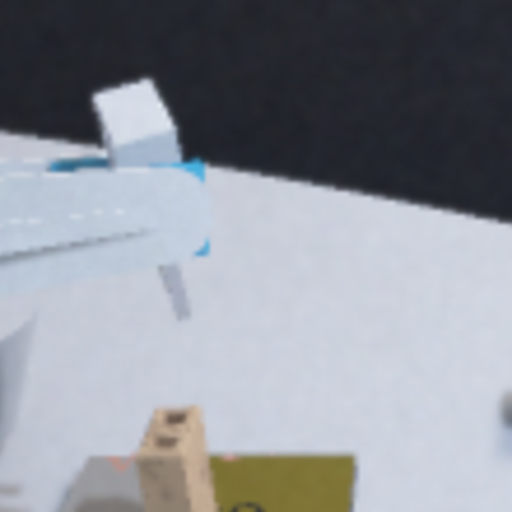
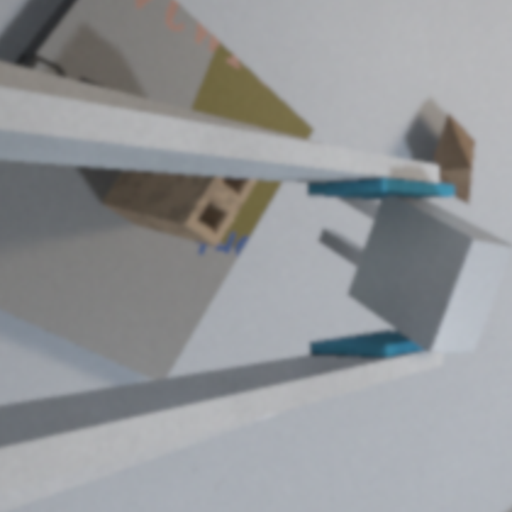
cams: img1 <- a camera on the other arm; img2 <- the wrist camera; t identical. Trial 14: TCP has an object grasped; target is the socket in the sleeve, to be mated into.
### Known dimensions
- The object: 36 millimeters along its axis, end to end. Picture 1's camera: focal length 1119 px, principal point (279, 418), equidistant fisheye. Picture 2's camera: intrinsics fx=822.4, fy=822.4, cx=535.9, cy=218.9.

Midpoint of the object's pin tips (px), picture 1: (176, 300)
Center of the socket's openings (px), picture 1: (168, 429)
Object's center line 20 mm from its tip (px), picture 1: (152, 200)
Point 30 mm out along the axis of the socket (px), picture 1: (142, 269)
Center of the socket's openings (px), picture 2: (224, 197)
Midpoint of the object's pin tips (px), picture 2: (334, 213)
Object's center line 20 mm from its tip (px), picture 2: (405, 257)
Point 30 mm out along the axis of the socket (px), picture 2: (340, 221)
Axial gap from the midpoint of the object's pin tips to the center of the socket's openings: 23.0 mm
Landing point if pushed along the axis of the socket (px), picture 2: (248, 195)
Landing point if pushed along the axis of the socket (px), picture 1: (194, 420)
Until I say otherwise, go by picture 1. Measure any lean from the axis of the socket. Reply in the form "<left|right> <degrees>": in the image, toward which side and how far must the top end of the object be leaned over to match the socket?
right 4
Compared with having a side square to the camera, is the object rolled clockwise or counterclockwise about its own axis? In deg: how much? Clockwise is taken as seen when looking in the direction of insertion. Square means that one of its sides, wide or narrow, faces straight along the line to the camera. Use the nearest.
Can't tell exactly from this view: somewhere between 9 deg clockwise and 25 deg counterclockwise. I'd look again from closer, or from another side.
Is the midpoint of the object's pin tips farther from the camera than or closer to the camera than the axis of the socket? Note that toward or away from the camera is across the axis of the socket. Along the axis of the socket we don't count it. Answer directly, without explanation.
Farther
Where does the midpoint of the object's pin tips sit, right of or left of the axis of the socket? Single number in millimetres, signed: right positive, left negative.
4.7
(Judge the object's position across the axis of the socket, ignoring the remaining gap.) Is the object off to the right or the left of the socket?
It's off to the right.
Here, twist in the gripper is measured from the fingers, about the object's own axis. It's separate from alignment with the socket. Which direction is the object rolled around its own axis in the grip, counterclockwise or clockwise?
Clockwise
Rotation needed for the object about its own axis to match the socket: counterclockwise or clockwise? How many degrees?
23 deg clockwise
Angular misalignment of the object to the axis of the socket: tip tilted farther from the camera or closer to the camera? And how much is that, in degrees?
13 deg farther
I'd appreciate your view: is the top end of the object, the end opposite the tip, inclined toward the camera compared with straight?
Yes
